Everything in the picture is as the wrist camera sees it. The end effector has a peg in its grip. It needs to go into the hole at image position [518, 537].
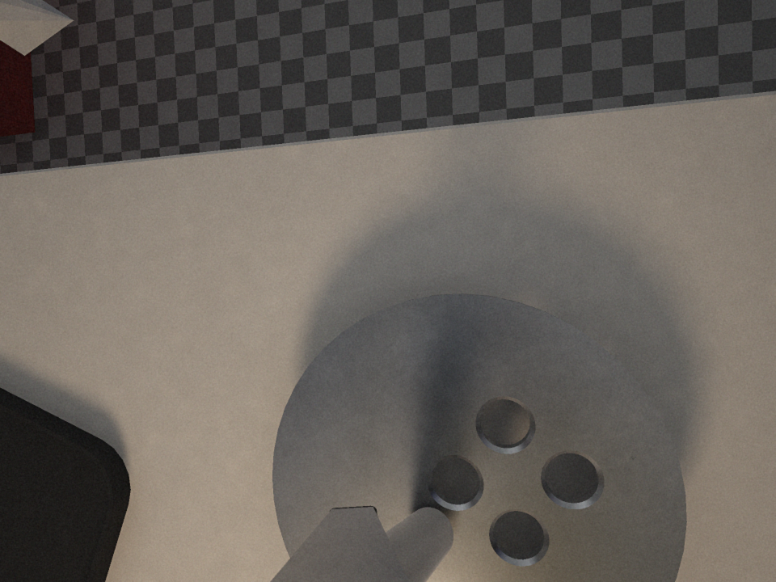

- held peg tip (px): (429, 533)
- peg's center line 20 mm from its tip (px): (415, 547)
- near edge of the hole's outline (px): (520, 513)
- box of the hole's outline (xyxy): [493, 513, 544, 561]
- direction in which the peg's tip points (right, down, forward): [0.33, 0.25, 0.91]
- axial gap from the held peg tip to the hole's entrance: 4 mm
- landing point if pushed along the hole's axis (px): (431, 527)
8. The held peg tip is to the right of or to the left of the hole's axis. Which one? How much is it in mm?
33 mm left
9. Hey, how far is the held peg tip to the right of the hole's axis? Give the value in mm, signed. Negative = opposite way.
-33
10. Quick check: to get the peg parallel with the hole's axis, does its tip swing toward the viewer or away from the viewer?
toward
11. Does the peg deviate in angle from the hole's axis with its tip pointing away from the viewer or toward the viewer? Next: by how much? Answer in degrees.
16° away
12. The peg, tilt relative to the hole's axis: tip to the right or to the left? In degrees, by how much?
8° right
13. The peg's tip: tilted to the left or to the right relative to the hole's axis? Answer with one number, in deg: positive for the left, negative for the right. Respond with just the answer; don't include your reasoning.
-8
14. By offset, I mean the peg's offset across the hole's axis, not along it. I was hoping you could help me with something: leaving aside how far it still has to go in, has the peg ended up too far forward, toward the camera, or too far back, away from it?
back
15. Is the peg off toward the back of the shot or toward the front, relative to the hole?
Toward the back
